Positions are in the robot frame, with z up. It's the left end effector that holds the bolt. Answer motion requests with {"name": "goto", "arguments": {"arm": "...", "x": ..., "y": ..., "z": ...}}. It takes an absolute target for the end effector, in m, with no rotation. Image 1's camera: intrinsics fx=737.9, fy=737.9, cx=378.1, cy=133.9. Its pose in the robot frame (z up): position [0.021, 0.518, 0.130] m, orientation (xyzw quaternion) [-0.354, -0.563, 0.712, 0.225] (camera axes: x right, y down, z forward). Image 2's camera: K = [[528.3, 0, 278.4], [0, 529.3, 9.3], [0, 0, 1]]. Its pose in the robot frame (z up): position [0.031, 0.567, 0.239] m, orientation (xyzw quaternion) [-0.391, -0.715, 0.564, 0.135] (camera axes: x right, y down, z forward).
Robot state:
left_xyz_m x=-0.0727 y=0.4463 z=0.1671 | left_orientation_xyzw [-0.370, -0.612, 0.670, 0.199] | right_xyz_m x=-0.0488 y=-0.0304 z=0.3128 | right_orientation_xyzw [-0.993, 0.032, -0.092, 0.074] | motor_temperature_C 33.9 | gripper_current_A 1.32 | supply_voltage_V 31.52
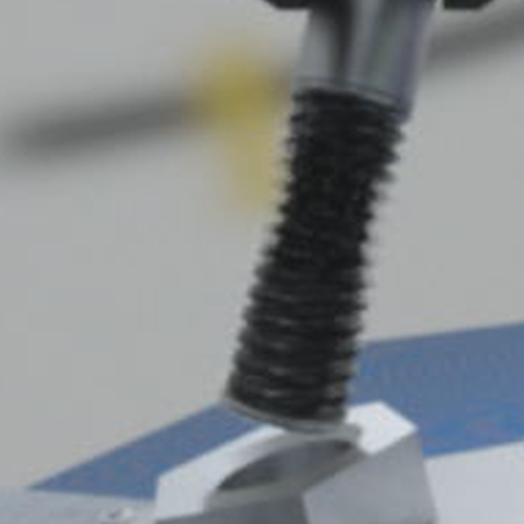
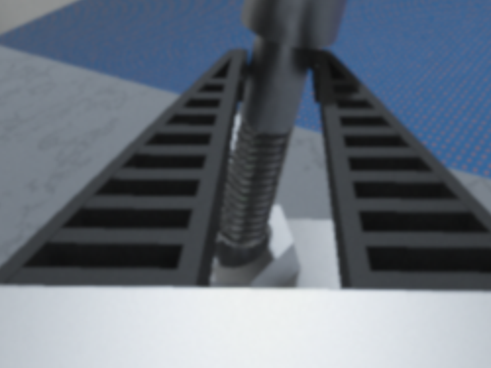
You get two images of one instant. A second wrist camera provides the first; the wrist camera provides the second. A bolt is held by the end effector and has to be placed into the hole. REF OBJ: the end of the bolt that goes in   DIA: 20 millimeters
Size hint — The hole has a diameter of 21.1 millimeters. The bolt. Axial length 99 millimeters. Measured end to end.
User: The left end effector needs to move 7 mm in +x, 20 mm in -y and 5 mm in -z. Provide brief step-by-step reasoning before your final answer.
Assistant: Now at x=-0.0727 y=0.4463 z=0.1671
Move by x=0.0070 y=-0.0200 z=-0.0050
x: -0.0727 + 0.0070 = -0.0657
y: 0.4463 - 0.0200 = 0.4263
z: 0.1671 - 0.0050 = 0.1621
Answer: {"name": "goto", "arguments": {"arm": "left", "x": -0.0657, "y": 0.4263, "z": 0.1621}}
